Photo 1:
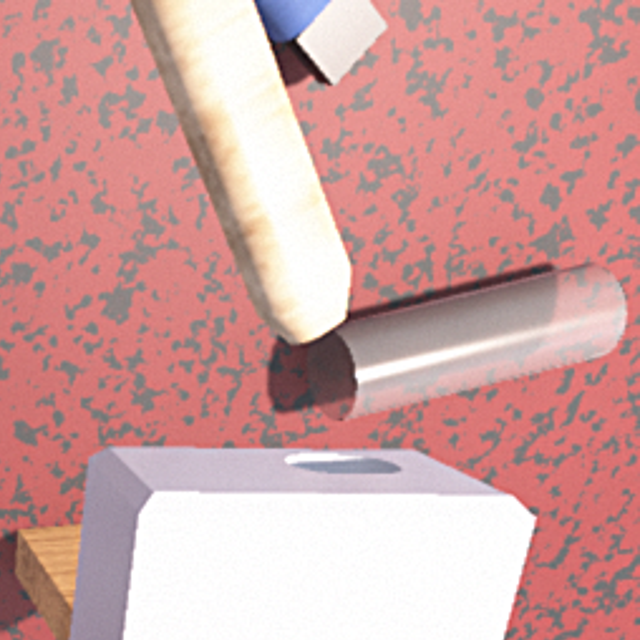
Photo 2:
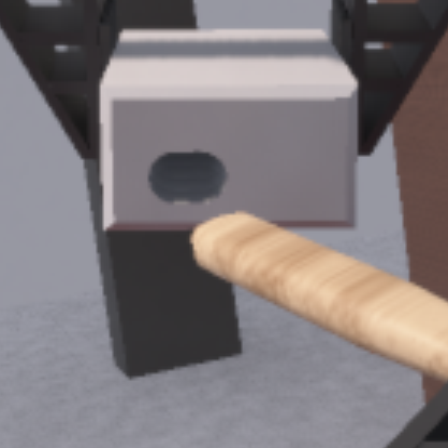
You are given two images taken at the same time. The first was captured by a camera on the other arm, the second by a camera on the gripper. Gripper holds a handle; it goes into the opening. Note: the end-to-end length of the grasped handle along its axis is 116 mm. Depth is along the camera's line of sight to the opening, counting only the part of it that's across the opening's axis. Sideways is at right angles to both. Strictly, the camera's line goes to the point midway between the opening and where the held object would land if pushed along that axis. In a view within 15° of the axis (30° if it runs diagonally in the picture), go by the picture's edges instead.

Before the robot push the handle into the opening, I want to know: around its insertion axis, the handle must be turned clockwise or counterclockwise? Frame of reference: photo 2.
Clockwise

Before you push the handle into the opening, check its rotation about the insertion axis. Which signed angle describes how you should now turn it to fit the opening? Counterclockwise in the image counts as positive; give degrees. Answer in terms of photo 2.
-16°

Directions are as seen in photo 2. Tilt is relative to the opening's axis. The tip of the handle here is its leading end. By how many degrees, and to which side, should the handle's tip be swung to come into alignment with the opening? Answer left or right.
30 degrees, right

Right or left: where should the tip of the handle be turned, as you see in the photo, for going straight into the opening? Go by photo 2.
right

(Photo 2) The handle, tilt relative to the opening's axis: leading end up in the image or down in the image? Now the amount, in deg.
0°

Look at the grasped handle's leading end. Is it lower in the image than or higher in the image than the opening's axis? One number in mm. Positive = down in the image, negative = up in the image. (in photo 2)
+4.4

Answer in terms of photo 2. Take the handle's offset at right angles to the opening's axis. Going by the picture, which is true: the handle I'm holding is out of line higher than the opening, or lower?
lower

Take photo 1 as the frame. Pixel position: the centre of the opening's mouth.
(343, 464)

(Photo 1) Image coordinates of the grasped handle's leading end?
(317, 328)

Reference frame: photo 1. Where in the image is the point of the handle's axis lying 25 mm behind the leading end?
(223, 85)

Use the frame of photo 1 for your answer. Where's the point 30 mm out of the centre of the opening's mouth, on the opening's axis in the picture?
(407, 136)

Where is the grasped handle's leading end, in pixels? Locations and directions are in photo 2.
(211, 234)

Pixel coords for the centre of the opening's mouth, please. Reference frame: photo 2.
(187, 177)

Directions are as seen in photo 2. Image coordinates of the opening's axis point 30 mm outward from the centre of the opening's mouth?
(185, 239)

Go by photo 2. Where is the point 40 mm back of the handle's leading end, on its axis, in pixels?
(404, 323)

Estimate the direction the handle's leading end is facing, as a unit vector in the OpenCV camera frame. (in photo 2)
[-0.52, -0.21, 0.83]

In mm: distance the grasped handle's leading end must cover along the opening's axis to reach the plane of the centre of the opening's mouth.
12.6 mm

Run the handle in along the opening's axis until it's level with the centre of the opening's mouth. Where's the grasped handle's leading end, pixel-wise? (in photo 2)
(210, 208)

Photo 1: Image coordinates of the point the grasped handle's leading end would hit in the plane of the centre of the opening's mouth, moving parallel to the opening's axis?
(294, 453)

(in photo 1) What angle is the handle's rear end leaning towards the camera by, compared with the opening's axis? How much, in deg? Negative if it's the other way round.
+14

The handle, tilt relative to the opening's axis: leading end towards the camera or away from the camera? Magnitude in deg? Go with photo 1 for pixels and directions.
away, 14°
